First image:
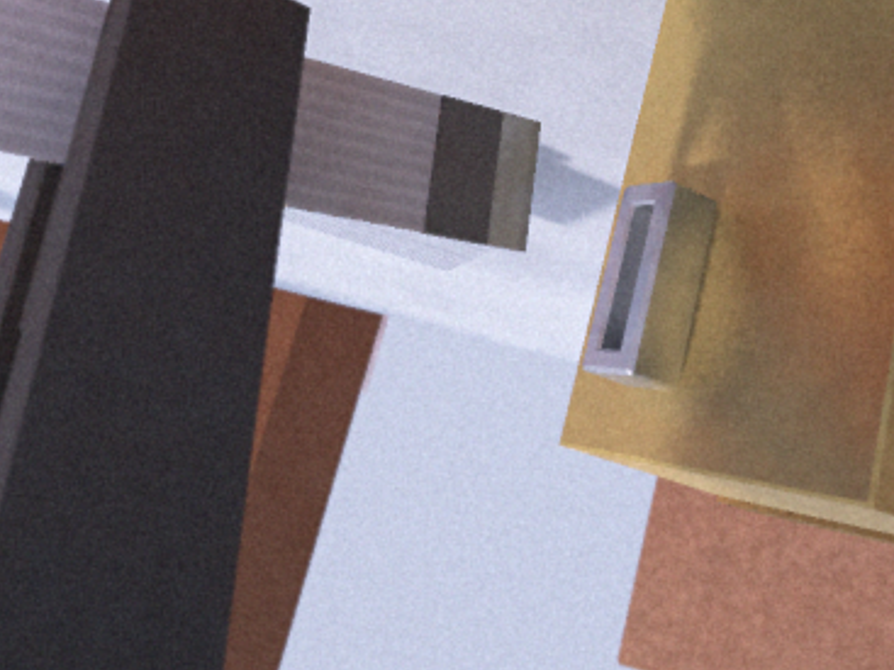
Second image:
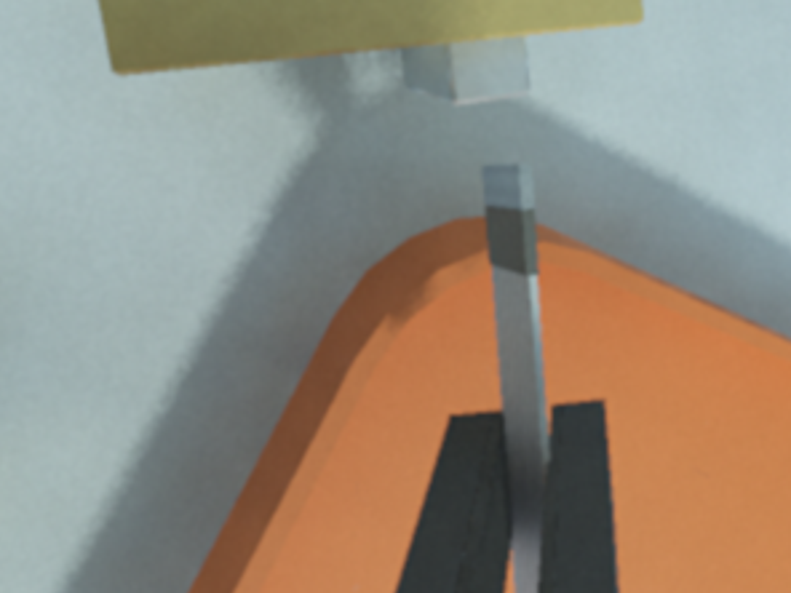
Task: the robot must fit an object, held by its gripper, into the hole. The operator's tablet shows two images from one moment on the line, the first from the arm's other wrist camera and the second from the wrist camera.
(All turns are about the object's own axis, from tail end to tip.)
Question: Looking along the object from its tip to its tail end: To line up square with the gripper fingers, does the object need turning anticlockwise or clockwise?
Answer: Clockwise
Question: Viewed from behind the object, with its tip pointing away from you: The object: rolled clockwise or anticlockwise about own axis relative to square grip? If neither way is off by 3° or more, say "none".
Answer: Clockwise
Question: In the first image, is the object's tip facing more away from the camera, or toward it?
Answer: Away
